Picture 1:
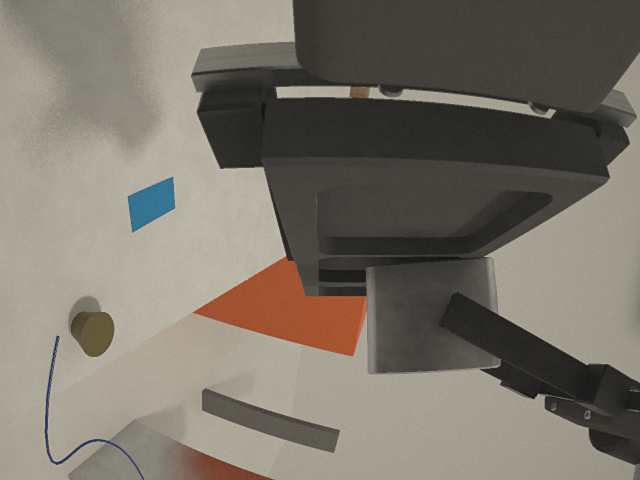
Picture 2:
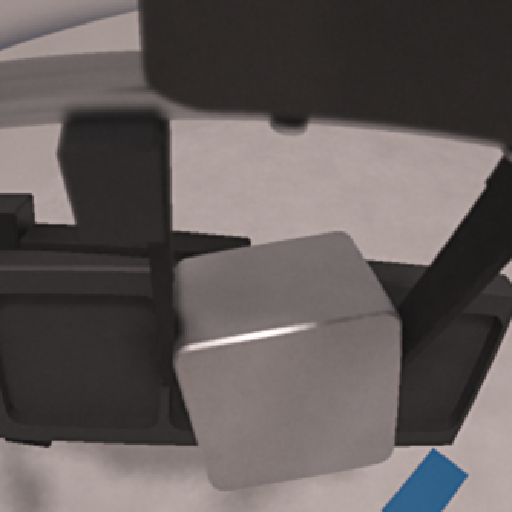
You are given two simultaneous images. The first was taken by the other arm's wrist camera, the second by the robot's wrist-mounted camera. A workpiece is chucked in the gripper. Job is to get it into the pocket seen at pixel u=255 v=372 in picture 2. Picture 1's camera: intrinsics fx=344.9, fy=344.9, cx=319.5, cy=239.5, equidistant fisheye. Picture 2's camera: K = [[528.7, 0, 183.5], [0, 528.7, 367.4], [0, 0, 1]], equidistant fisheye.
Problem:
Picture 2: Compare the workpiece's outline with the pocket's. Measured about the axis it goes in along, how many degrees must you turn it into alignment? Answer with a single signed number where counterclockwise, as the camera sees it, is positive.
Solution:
-15 degrees

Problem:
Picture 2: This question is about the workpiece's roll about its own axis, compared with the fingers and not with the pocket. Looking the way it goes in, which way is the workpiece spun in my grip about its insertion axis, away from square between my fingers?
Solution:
Counterclockwise

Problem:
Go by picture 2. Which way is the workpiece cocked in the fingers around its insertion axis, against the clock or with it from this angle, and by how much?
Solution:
Against the clock, 13°

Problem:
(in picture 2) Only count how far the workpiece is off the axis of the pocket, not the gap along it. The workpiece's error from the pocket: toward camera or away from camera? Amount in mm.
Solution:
Toward camera, 22.3 mm.

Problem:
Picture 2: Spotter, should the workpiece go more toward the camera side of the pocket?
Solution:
No

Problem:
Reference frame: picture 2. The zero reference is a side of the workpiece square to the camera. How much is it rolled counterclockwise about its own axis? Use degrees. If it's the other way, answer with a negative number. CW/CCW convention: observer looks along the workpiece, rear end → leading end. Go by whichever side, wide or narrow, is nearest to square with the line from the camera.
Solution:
-5

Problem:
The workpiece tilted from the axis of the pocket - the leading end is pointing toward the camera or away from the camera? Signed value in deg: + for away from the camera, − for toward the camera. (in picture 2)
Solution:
0
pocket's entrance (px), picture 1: [382, 271]
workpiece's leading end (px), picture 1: [428, 272]
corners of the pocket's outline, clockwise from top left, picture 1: [317, 257], [467, 256], [425, 281], [318, 282]
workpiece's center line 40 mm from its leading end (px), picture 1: [431, 351]
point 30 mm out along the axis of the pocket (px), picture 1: [384, 333]
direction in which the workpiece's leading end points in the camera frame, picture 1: [0.00, -0.96, 0.28]
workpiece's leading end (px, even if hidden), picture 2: [273, 318]
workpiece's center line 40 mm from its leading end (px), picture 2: [293, 396]
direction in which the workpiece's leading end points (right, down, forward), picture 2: [-0.01, -0.63, 0.78]
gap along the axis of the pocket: 0.1 mm
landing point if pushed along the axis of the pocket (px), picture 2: [273, 317]
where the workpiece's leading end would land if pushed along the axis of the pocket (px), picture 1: [428, 272]
